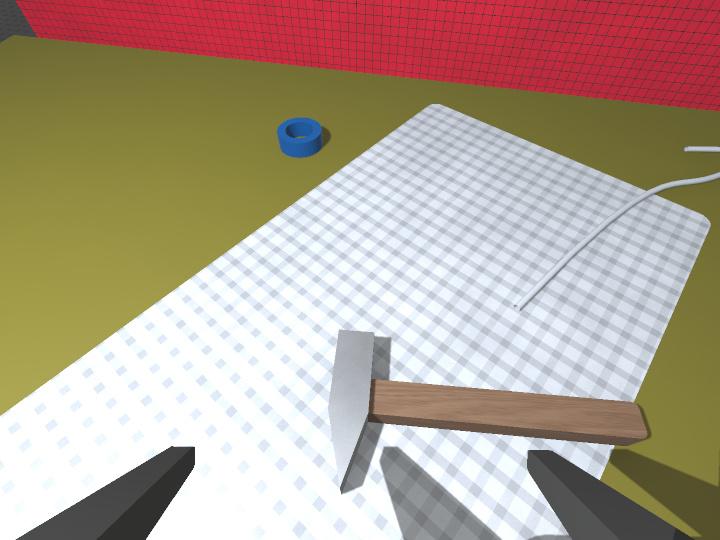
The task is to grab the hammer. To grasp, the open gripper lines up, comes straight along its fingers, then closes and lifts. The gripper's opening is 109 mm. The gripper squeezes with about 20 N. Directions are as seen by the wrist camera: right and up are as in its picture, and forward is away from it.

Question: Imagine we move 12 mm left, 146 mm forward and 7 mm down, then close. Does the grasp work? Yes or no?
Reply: Yes
